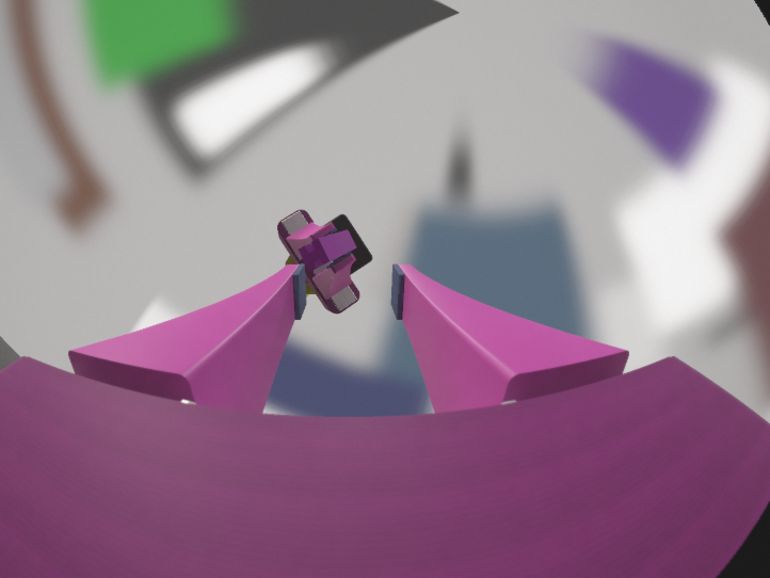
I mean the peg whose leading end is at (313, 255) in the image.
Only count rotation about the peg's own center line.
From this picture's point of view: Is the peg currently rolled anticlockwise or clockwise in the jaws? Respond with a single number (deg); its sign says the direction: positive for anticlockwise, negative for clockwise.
-5.9
